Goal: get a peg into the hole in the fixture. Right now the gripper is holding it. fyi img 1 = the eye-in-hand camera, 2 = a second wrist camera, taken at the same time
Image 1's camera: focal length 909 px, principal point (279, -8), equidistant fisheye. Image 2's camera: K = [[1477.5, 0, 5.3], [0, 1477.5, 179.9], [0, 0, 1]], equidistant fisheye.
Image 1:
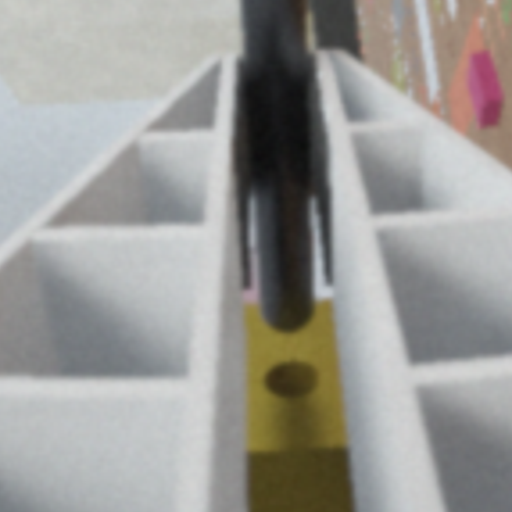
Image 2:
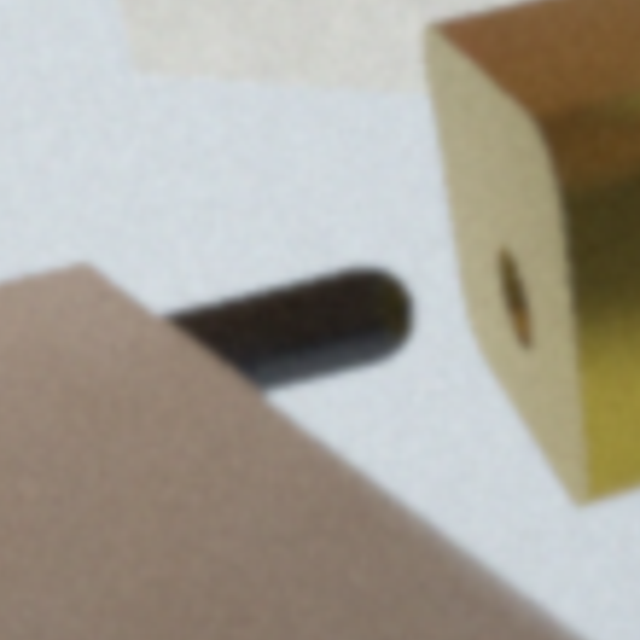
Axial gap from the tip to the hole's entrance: 7.2 mm
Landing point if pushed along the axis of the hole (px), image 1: (291, 364)
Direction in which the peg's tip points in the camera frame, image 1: [0.04, 0.94, 0.34]
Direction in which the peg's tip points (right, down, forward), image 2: [0.97, -0.23, -0.05]
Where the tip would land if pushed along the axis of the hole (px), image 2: (501, 279)
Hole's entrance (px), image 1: (291, 379)

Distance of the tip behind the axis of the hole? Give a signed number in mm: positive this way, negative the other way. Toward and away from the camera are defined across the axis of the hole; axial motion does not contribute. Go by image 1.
3.3
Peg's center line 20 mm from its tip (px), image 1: (283, 211)
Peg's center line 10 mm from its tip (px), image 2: (289, 334)
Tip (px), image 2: (414, 303)
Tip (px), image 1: (288, 327)
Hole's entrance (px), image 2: (515, 298)
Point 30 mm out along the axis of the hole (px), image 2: (131, 396)
